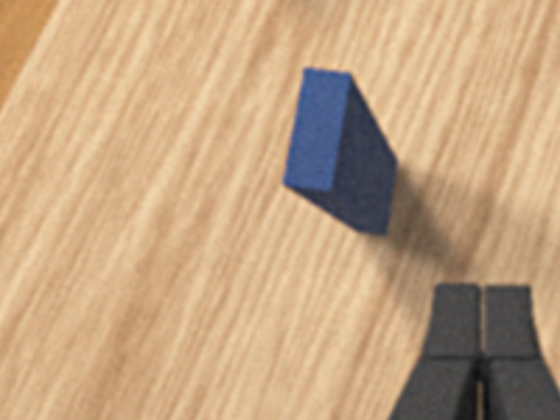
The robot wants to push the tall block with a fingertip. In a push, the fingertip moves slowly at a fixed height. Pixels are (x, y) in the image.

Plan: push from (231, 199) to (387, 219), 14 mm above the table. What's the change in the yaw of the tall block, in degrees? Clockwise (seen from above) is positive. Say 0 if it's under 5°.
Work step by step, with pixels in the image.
In the image, it goes mostly right.
The center of mass is at (354, 169). Projected to the push's height, it's at (372, 190).
The push's line passes below the center of mass.
Pushing right, below the center of mass, turns it counterclockwise.
Answer: -65
